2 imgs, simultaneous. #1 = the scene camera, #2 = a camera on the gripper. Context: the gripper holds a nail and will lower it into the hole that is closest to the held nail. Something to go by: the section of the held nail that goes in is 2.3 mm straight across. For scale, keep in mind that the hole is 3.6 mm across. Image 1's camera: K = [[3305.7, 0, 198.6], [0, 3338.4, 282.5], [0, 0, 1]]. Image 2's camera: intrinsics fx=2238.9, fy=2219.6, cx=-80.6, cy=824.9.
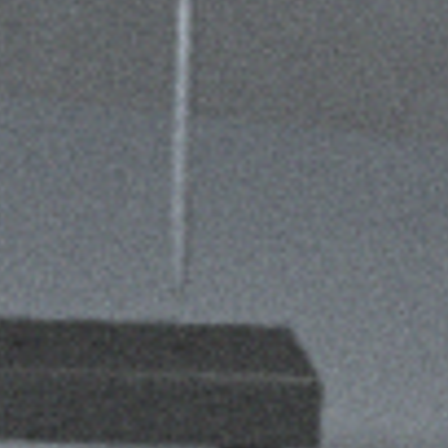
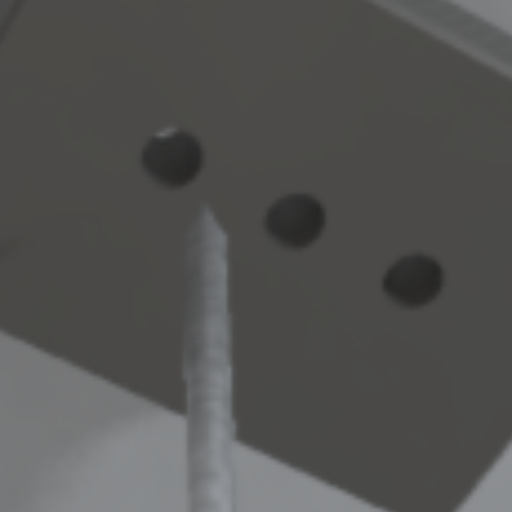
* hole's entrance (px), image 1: (190, 348)
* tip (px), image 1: (177, 302)
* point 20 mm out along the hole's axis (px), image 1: (199, 158)
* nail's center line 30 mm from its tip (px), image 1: (186, 14)
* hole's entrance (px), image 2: (172, 159)
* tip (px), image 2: (203, 206)
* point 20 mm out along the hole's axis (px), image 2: (206, 322)
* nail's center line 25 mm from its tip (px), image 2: (211, 490)
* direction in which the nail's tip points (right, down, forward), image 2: [0.07, -0.74, 0.66]
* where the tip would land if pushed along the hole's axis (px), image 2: (194, 170)
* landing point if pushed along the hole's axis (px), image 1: (175, 347)
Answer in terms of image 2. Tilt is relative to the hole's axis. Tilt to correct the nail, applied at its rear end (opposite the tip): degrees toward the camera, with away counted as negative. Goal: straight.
7°
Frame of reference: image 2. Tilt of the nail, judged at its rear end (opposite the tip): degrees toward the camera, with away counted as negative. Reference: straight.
-7°
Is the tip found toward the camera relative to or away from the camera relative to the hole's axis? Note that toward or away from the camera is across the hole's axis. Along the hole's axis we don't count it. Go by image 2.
away
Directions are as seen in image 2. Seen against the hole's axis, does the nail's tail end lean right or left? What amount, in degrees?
left, 6°
